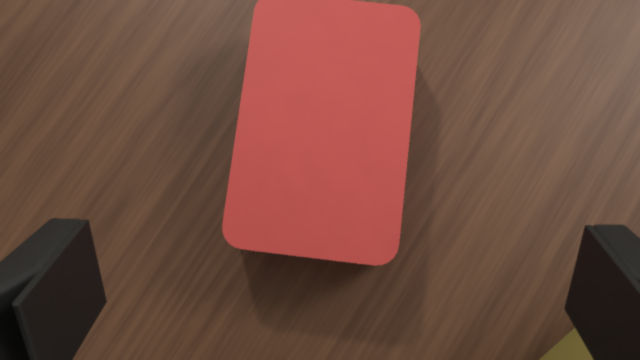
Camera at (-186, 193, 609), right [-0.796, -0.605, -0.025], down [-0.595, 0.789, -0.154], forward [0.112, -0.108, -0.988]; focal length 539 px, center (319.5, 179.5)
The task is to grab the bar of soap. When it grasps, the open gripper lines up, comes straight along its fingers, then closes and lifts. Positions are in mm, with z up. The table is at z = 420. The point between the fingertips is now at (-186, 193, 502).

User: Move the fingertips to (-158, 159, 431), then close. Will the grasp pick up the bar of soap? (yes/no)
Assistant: yes
